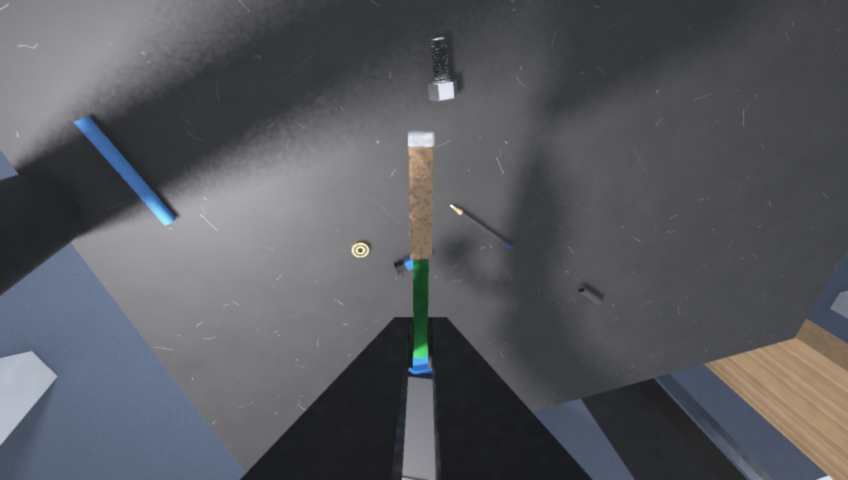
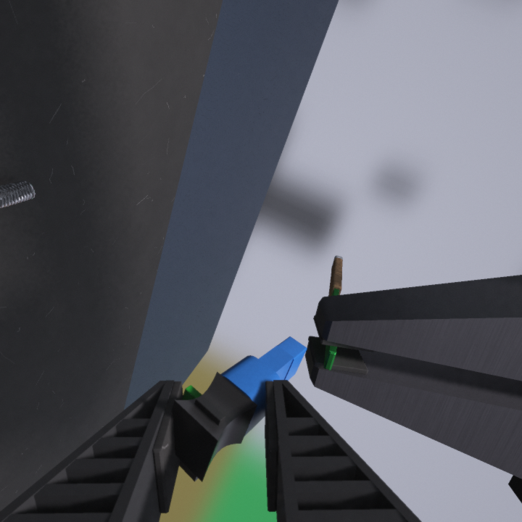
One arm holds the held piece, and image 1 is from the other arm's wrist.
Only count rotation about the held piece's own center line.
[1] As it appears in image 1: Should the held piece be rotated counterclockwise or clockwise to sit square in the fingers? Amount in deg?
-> 21 degrees clockwise
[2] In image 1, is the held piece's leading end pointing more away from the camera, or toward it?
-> Toward
